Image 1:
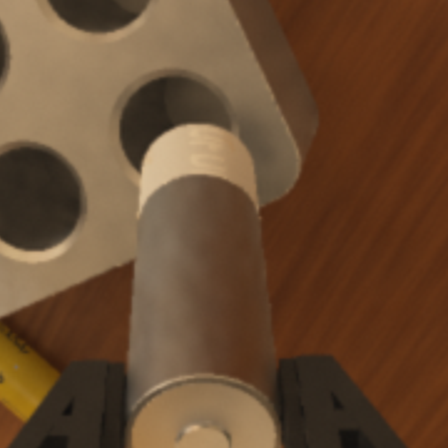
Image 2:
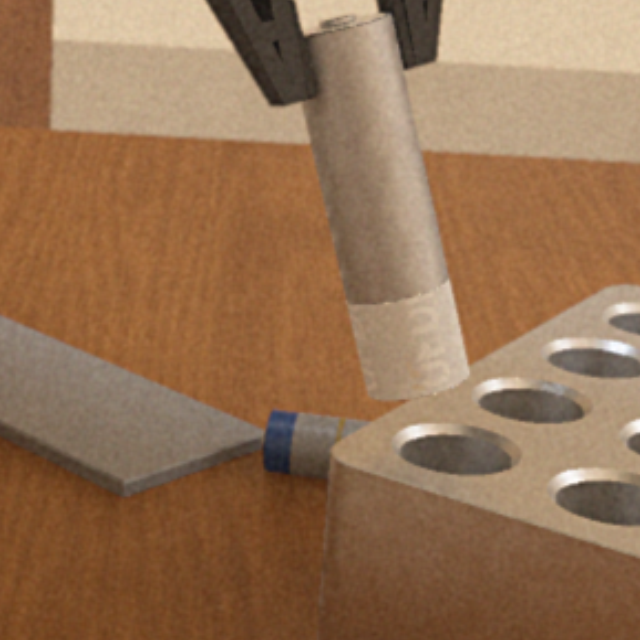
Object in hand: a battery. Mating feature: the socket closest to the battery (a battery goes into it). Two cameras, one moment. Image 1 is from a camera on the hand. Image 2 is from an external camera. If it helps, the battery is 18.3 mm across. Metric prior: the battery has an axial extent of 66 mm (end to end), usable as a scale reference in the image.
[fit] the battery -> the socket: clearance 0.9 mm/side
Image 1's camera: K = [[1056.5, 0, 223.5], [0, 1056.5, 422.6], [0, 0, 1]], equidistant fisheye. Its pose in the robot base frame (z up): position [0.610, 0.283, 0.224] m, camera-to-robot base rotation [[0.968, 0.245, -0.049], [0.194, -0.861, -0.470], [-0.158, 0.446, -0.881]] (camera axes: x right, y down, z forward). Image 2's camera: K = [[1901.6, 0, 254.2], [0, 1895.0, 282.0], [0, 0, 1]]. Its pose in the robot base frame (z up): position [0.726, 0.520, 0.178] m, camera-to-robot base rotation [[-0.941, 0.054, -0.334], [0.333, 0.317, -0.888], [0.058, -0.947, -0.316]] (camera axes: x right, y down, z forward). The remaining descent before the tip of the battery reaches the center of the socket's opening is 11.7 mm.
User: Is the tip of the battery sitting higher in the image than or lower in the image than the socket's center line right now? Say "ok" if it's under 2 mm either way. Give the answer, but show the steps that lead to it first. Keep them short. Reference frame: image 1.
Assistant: Leading end at [197, 173], socket at [173, 134]
Gap along the axis ≈ 11.7 mm
Pushed straight in, it lands at [210, 157]
Its miss has a component of 22.9 px down in the image
Scale that way ≈ 5.58 px/mm
Offset = 22.9 / 5.58 = 4.1 mm
So: lower
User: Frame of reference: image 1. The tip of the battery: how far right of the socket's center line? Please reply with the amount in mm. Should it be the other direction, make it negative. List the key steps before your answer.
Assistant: Leading end at [197, 173], socket at [173, 134]
Gap along the axis ≈ 11.7 mm
Pushed straight in, it lands at [210, 157]
Its miss has a component of 36.8 px right
Scale that way ≈ 5.66 px/mm
Offset = 36.8 / 5.66 = 6.5 mm
So: 6.5
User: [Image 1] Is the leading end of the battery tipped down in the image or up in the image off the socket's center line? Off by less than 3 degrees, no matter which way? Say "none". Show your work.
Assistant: Leading end at [197, 173]
50 mm back along its center line: [201, 359]
If it were straight, that would be at [122, 268]
The difference has a component of 93.9 px down in the image
At about 7.64 px/mm, that's 93.9 / 7.64 = 12.3 mm
Its tail end leans asin(12.3 / 50) = 14° that way, so its leading end points up in the image
So: up
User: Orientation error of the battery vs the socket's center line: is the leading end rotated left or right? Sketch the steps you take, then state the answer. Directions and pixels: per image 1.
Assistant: Leading end at [197, 173]
50 mm back along its center line: [201, 359]
If it were straight, that would be at [122, 268]
The difference has a component of 73.1 px right
At about 8.02 px/mm, that's 73.1 / 8.02 = 9.1 mm
Its tail end leans asin(9.1 / 50) = 10° that way, so its leading end points left
So: left
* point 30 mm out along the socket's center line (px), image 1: [131, 173]
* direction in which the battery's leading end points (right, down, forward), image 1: [-0.03, -0.66, 0.75]
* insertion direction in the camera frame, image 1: [0.16, -0.45, 0.88]
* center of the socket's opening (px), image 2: [456, 448]
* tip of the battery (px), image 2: [418, 384]
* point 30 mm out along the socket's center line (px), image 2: [472, 289]
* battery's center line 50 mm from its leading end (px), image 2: [357, 109]
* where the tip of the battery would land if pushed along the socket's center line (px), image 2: [413, 445]
